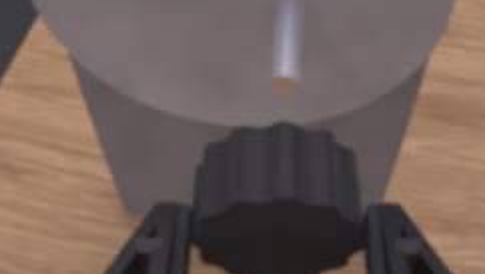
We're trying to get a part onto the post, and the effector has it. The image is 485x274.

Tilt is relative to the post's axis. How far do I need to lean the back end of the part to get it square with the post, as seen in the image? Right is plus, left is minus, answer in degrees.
-4°

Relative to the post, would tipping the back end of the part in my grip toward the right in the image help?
No

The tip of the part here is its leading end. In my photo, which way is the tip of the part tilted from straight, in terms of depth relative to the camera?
Away from the camera

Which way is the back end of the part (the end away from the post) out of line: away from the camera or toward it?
Toward it

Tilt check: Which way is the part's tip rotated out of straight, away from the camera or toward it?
The tip is rotated 4° away from the camera.

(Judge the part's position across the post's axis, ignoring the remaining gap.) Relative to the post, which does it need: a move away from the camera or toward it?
away
